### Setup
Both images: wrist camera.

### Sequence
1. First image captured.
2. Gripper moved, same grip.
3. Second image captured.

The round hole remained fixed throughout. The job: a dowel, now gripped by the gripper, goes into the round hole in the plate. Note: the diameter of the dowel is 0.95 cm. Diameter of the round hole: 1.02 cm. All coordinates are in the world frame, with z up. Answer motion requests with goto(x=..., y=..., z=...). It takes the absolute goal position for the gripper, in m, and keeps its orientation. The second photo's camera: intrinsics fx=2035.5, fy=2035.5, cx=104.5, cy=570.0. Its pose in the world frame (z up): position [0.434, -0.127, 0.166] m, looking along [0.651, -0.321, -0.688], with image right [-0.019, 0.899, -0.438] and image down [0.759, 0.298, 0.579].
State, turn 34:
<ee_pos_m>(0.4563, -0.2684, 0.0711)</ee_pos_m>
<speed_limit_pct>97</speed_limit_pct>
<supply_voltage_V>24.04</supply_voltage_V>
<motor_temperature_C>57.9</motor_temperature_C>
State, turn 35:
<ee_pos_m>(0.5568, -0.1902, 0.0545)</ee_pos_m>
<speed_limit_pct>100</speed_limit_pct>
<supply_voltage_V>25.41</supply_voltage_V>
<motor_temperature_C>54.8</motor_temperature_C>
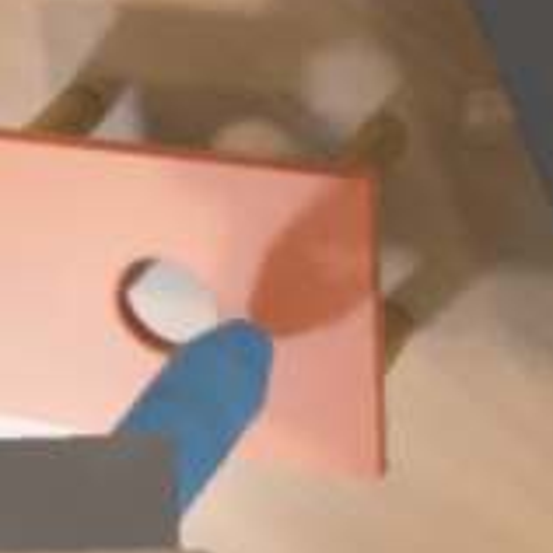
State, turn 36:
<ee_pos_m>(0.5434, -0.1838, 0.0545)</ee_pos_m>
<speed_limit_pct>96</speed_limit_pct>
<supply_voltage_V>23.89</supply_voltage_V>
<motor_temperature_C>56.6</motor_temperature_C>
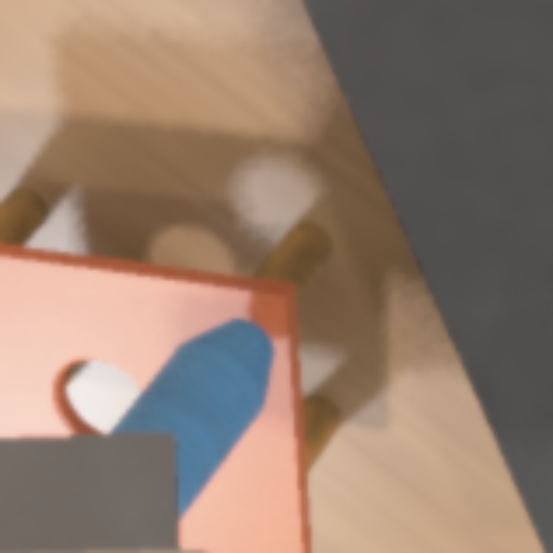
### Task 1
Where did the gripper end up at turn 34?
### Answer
(0.4563, -0.2684, 0.0711)

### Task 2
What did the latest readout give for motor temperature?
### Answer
56.6 C

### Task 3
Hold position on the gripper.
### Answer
goto(x=0.5434, y=-0.1838, z=0.0545)
